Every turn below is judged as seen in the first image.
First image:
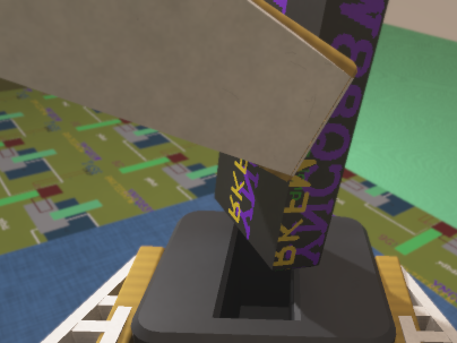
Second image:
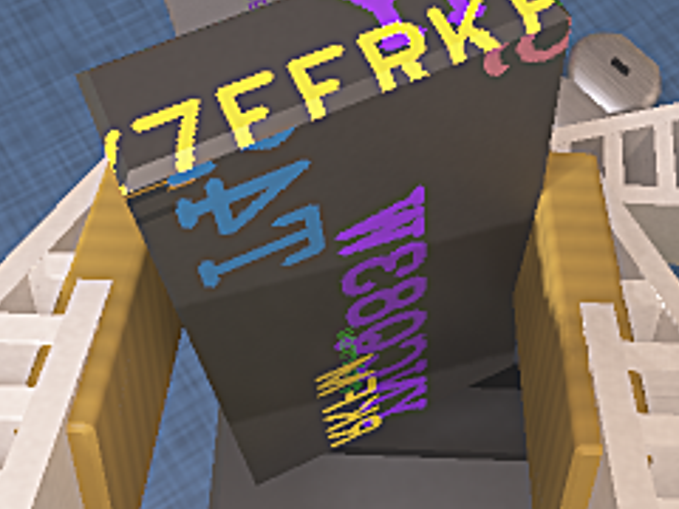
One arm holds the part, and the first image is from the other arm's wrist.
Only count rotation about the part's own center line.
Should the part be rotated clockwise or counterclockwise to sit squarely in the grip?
Clockwise

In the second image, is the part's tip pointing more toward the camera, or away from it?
Away

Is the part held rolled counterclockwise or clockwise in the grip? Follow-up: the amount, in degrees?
Counterclockwise, 27 deg
